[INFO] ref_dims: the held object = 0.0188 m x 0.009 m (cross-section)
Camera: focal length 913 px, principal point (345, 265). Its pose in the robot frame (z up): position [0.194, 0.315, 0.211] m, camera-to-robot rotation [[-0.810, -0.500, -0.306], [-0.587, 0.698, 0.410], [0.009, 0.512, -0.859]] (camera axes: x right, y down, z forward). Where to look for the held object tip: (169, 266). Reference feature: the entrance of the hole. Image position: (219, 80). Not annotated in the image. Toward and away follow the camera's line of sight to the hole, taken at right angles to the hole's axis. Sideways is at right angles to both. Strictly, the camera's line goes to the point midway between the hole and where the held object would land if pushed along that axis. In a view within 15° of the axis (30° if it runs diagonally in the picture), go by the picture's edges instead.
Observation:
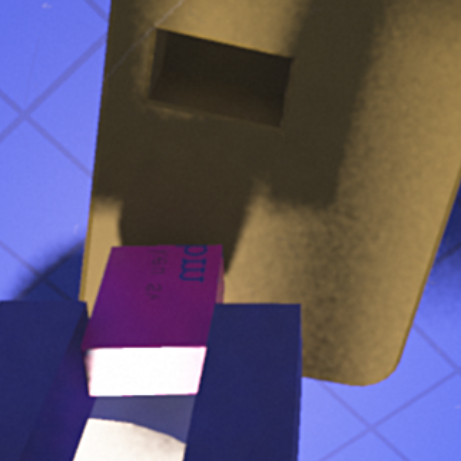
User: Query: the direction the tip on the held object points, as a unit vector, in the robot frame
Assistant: [0.06, 0.00, -1.00]
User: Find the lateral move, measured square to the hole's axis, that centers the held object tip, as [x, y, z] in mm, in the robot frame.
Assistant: [10.6, -33.1, 0.0]
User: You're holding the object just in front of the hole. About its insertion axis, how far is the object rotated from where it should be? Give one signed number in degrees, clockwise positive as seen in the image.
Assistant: -12°
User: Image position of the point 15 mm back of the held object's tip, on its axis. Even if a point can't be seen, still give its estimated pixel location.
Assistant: (159, 317)
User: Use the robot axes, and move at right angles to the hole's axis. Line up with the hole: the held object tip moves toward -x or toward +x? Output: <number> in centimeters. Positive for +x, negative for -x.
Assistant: +1.1
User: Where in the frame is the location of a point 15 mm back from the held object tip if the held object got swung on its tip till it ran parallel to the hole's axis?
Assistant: (154, 314)
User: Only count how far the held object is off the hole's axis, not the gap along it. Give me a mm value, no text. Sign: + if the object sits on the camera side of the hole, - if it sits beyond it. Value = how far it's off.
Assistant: -35
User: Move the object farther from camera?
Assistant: No
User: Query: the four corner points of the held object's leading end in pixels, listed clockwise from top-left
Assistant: (111, 245), (222, 244), (225, 287), (117, 289)
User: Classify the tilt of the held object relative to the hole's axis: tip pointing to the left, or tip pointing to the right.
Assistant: Left
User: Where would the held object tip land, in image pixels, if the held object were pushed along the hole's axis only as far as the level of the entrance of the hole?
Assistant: (171, 260)
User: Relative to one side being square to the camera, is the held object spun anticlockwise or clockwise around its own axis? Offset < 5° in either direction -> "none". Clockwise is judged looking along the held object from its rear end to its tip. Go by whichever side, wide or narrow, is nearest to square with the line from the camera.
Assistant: Anticlockwise
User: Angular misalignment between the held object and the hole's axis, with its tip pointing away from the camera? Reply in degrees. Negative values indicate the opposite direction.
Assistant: -1
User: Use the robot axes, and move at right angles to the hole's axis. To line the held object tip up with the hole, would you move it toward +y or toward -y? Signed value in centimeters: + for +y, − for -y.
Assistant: -3.3
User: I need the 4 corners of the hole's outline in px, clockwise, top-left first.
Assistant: (156, 28), (294, 59), (280, 129), (146, 100)
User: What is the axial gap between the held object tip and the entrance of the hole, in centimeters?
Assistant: 0.2
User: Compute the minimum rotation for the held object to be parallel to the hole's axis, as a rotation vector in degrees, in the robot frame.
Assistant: [0, 3, 0]
